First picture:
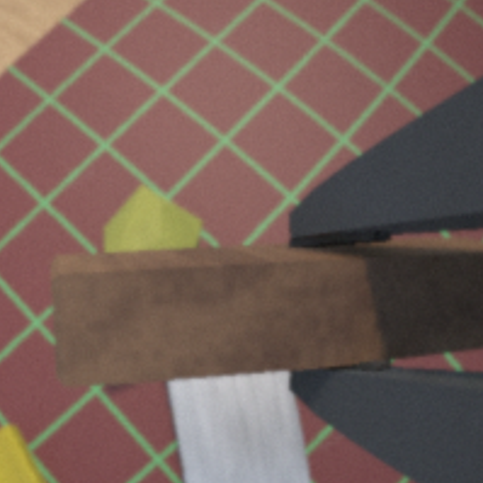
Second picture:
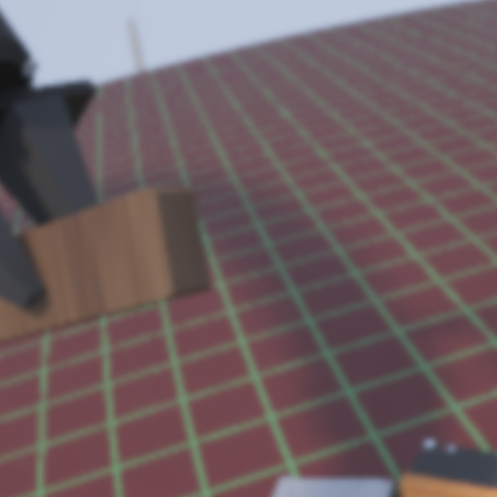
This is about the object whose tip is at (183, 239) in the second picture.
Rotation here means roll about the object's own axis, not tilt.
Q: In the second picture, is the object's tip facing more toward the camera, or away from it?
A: Toward
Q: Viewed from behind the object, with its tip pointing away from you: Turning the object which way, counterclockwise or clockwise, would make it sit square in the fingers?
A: Clockwise
